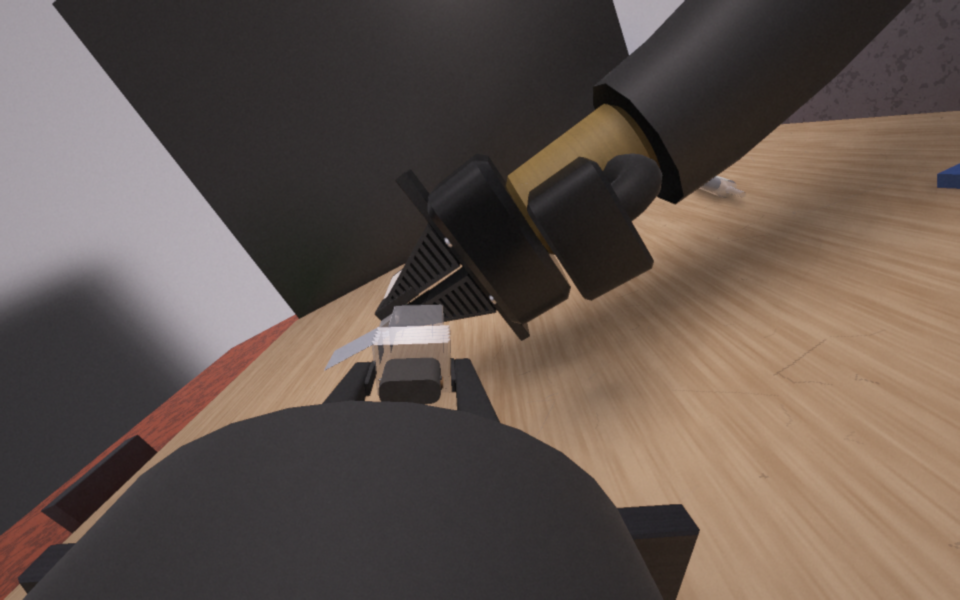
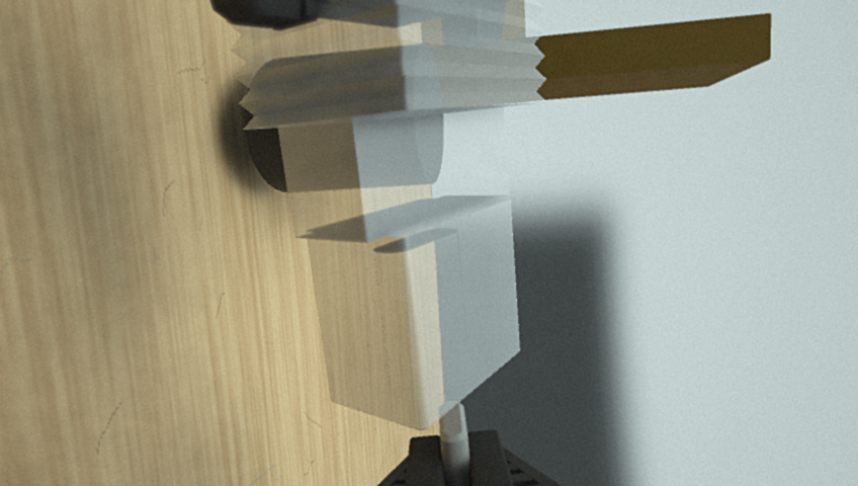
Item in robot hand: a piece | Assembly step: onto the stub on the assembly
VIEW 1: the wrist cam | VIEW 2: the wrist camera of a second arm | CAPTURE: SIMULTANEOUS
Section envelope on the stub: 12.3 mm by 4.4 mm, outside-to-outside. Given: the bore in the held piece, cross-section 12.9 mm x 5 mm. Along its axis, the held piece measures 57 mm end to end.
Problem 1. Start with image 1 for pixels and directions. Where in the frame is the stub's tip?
[389, 324]
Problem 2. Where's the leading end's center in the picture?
[419, 319]
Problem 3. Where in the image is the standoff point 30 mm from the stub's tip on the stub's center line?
[380, 353]
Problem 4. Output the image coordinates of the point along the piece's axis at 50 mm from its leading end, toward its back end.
[411, 380]
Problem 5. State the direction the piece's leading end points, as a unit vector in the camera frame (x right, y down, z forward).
[-0.07, -0.37, 0.92]
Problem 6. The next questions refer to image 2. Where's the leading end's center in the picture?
[431, 375]
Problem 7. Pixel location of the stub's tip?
[452, 417]
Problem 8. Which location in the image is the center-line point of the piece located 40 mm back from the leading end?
[396, 33]
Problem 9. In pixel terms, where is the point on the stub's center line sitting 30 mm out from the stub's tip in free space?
[435, 241]
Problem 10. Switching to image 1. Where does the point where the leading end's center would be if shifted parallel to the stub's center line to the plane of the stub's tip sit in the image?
[421, 305]
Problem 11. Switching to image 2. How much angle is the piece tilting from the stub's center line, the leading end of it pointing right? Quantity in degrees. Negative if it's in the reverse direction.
0
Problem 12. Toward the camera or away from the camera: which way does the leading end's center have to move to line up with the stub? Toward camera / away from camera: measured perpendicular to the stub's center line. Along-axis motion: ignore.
Away
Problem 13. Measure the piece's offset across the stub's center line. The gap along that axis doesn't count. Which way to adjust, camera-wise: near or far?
Far.
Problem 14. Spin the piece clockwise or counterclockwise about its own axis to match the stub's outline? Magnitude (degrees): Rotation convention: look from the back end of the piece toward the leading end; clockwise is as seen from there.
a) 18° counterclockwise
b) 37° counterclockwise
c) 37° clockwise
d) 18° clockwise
b
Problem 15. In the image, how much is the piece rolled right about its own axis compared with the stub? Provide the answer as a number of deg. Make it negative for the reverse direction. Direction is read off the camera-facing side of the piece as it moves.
-37
